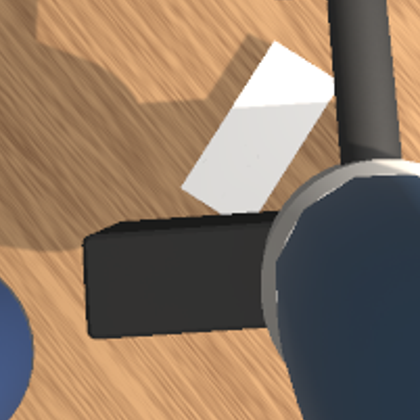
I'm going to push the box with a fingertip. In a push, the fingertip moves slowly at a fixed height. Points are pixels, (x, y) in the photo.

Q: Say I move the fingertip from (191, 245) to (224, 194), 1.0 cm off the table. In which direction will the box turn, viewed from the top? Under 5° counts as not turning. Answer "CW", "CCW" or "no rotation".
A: no rotation

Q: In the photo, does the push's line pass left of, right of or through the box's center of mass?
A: Through it

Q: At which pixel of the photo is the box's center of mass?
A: (261, 135)
